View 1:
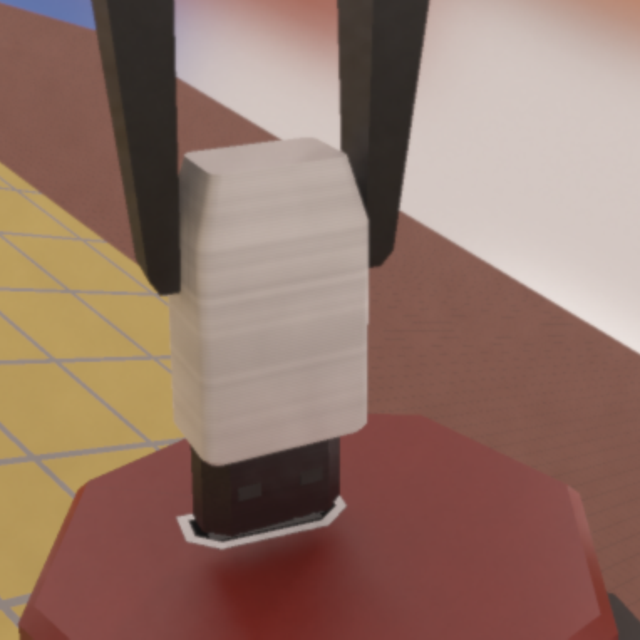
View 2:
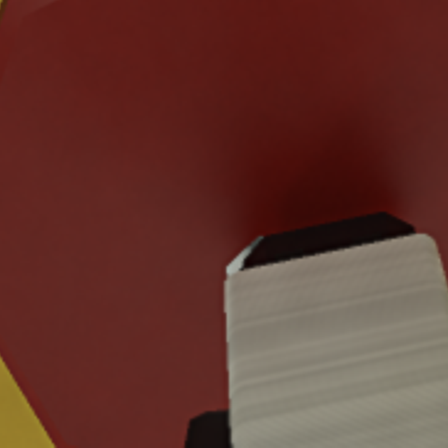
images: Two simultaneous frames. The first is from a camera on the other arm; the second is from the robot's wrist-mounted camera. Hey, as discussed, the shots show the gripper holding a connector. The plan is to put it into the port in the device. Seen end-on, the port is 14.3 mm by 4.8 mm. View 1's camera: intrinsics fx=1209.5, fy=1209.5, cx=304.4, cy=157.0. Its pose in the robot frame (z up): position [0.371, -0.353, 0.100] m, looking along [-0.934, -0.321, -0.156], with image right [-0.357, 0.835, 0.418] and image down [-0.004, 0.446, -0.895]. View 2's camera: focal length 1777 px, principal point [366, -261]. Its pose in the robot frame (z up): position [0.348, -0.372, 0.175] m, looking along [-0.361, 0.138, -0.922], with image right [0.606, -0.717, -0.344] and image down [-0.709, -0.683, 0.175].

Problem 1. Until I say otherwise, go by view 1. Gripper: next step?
Roll the connector 7° clockwise, as seen from its back end. Shift the connector 0.6 mm left and 3.0 mm away from the camera. Then guide it straight in.
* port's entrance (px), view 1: [265, 518]
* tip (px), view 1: [271, 512]
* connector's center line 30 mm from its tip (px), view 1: [266, 209]
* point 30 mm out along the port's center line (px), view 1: [252, 226]
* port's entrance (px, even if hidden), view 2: [325, 266]
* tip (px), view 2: [328, 247]
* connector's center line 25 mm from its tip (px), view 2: [358, 429]
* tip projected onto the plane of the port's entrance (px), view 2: [325, 232]
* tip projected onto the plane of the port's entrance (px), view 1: [272, 535]
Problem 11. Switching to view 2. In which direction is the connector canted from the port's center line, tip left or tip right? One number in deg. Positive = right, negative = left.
1
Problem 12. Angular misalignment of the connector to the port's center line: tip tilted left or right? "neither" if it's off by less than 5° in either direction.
neither
